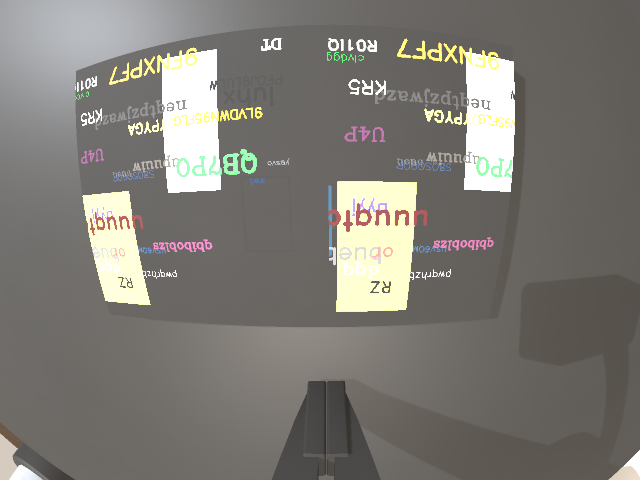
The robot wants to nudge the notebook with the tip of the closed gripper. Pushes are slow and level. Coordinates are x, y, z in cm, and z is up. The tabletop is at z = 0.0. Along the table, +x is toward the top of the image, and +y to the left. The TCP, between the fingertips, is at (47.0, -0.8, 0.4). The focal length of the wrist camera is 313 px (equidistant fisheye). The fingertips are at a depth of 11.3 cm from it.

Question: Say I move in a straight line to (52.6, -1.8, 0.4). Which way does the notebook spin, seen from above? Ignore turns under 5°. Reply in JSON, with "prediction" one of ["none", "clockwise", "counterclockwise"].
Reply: {"prediction": "counterclockwise"}
